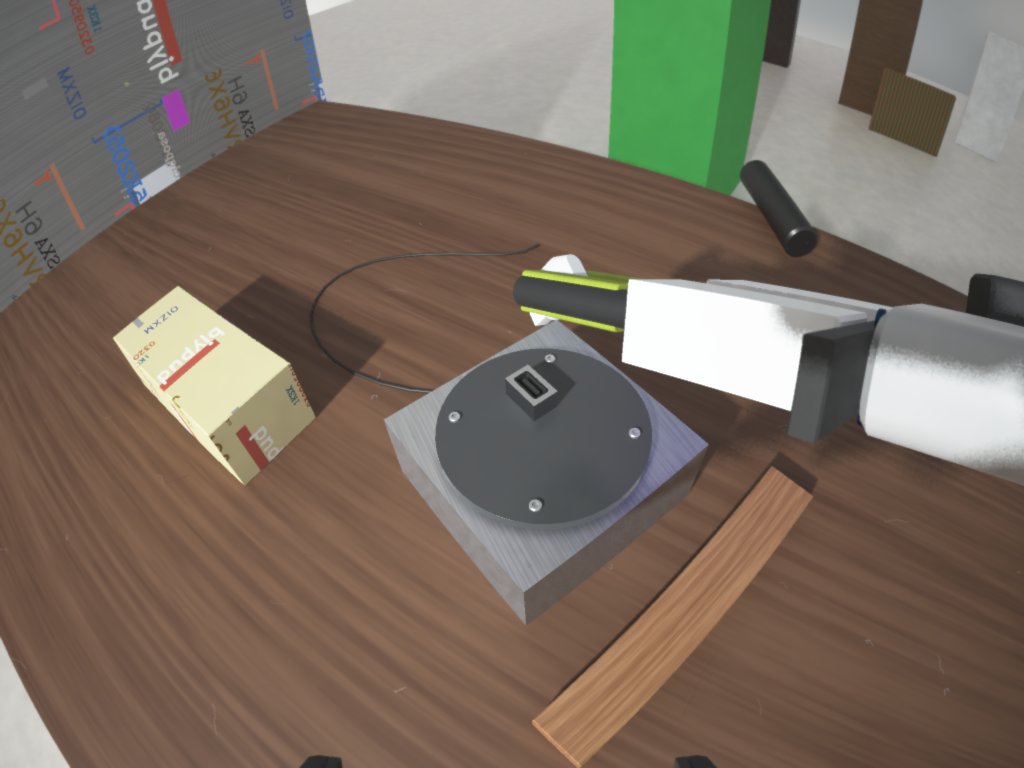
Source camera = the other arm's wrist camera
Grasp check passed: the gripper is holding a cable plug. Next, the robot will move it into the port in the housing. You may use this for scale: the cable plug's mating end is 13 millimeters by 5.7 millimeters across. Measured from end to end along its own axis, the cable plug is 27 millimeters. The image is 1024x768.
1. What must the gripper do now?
Tilt the cable plug's back end 33.4 deg left and 10.8 deg to the far side, pivoting on its lower end. Turn it 9.4 deg counterclockwise, as seen from its back end. Shift the cable plug 2.1 mm left and 2.7 mm to the far side. Then slide it straight in.
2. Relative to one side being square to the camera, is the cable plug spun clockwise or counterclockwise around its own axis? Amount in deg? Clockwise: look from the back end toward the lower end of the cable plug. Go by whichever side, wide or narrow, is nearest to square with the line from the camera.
28.9 deg clockwise
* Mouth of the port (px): (530, 384)
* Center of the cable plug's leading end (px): (534, 310)
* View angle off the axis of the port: 40.9 deg
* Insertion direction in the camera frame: [0.05, 0.66, 0.75]
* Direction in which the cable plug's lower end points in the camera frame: [-0.51, 0.44, 0.74]
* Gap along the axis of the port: 45.3 mm
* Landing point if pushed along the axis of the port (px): (535, 389)
